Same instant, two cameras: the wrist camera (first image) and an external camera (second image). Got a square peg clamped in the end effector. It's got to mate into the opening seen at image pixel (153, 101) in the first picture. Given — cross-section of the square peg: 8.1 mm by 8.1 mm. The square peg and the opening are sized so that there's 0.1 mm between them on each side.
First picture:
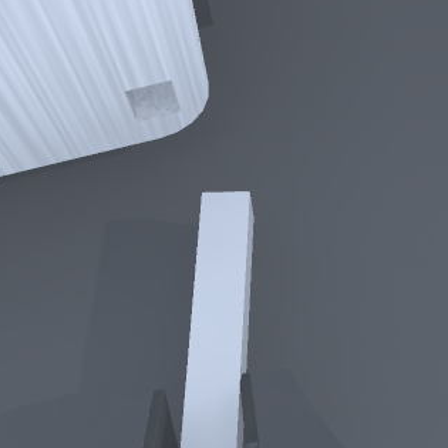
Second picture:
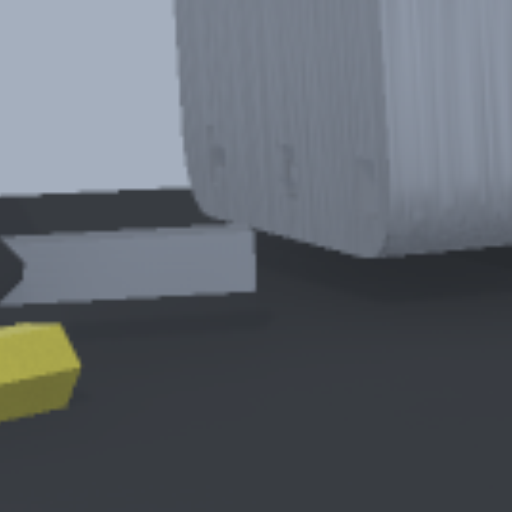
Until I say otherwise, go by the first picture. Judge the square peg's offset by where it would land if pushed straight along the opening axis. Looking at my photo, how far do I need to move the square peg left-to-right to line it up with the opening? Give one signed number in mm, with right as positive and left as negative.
-10 mm
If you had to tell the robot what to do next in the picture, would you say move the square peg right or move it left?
I'd say move it left.
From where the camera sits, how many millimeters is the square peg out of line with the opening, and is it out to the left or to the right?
10 mm, to the right
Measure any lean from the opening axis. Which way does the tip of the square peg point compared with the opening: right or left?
Right
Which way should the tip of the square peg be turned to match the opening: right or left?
Left
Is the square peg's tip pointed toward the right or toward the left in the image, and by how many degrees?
Toward the right, 13°
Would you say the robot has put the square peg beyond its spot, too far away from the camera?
Yes
